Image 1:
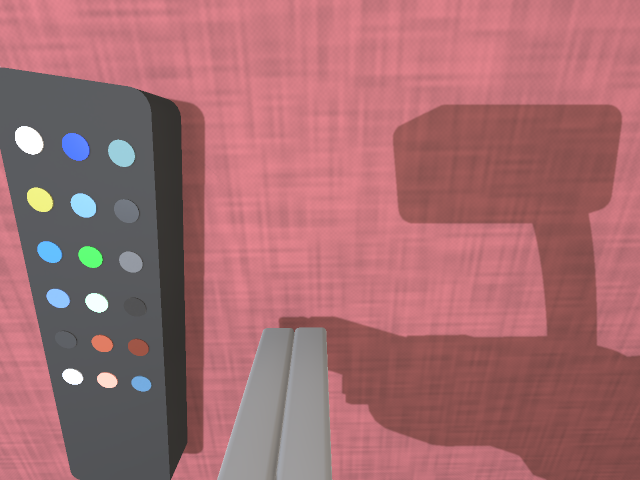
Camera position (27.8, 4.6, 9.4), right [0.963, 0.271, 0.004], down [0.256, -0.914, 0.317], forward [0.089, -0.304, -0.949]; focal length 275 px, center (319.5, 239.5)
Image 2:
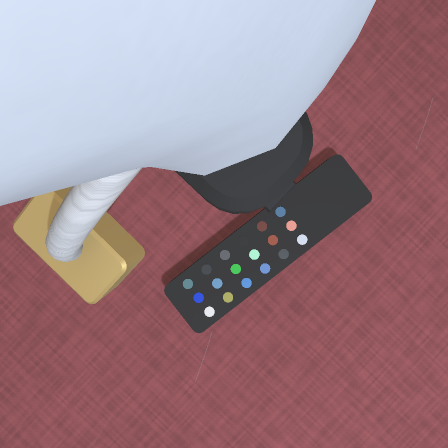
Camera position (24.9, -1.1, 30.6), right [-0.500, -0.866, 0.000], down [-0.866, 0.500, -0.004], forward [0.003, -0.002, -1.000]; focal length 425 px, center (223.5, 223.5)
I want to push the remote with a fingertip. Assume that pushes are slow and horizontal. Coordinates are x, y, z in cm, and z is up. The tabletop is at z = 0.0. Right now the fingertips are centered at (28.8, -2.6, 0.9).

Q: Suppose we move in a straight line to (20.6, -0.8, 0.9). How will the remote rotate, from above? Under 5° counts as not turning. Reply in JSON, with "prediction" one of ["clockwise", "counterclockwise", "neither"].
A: {"prediction": "counterclockwise"}

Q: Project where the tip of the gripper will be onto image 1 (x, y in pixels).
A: (65, 252)

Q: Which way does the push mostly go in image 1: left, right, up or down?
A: left

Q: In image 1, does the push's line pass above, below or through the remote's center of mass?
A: Above it

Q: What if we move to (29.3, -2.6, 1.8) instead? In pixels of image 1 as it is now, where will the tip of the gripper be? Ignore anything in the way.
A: (305, 369)
